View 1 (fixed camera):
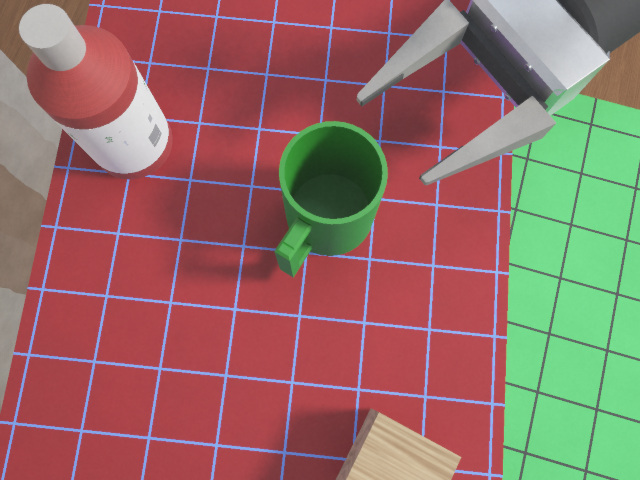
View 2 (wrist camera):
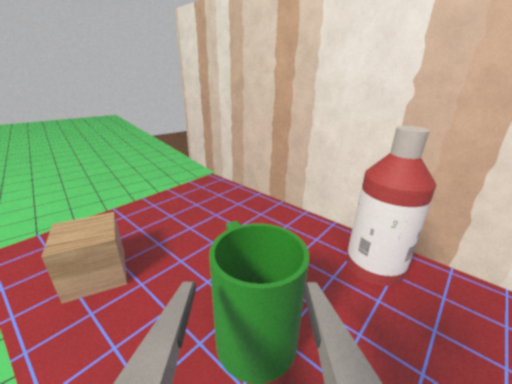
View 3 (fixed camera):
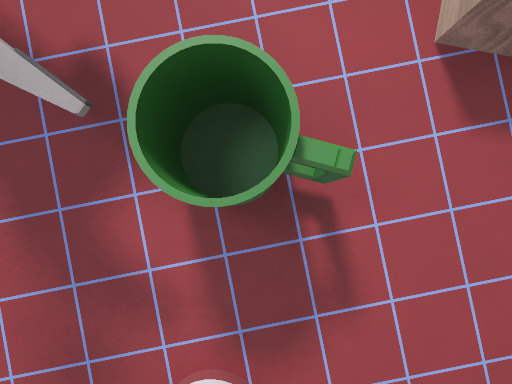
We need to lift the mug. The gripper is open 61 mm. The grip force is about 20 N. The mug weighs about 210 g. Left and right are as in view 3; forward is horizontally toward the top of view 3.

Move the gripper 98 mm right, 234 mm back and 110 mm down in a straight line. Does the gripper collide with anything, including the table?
Yes.
